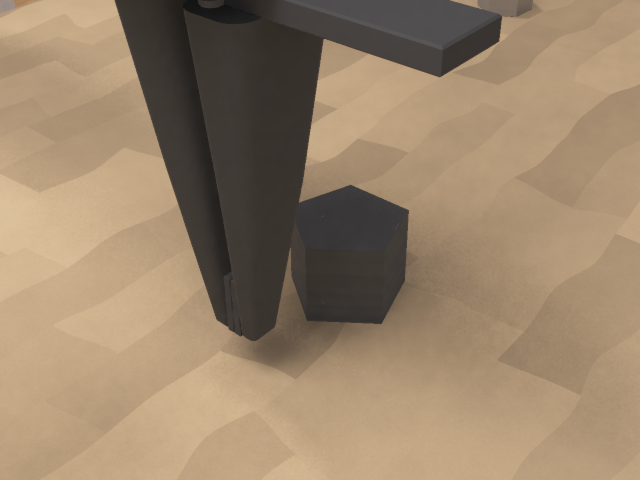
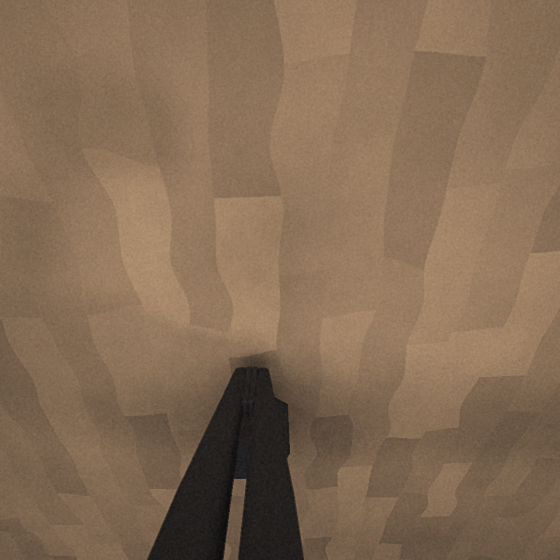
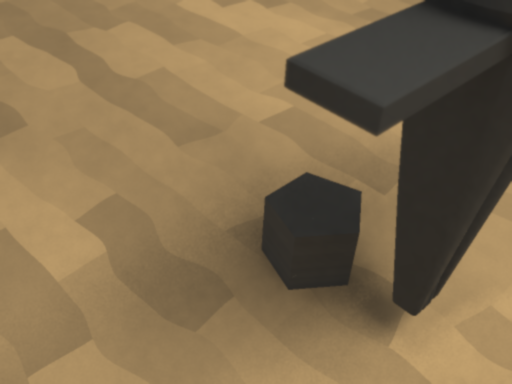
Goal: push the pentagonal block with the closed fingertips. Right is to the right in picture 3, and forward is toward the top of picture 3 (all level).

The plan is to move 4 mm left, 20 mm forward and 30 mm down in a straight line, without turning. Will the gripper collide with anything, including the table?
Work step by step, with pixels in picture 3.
Path of the gripper's tip: (414, 299) to (378, 306)
Height above the table: 16 mm to -14 mm
After 19 mm, a finger hits the table at (400, 313).
Answer: Yes
